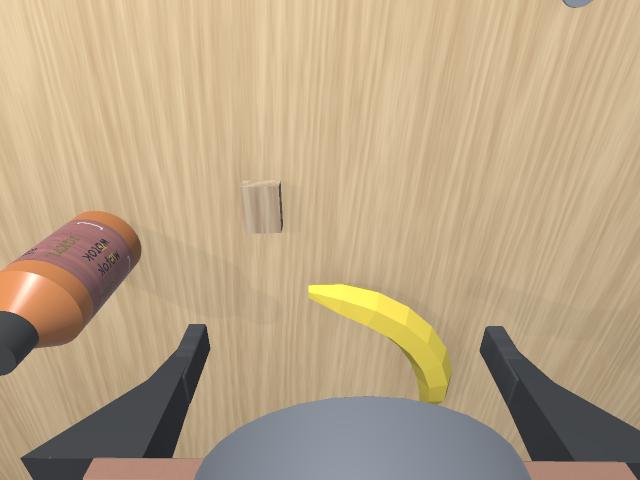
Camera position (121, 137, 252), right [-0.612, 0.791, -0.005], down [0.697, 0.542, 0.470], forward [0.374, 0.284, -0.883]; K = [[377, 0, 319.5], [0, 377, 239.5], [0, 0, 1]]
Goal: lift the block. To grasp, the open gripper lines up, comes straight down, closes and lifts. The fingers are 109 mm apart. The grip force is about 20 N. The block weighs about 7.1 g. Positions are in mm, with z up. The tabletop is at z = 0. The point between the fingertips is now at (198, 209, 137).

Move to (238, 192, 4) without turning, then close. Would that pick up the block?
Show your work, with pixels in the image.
Open fingertips: (210, 233) and (357, 234)
Their height above the table: 4 mm
Way in: clear.
The fingers overlap it by 9 mm from their tips.
They meet a corner or a slope.
That's too steep for friction to hold.
Answer: No
